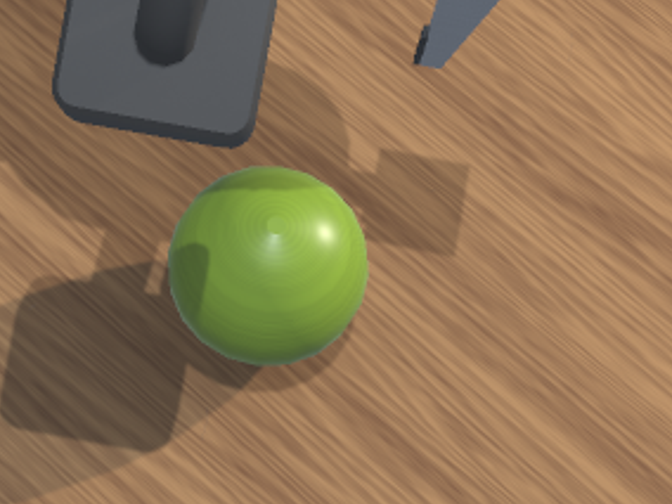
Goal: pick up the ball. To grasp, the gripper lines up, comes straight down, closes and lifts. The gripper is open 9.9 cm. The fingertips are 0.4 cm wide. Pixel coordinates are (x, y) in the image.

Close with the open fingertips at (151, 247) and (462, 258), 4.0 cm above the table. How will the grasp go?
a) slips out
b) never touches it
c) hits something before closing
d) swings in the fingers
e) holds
e
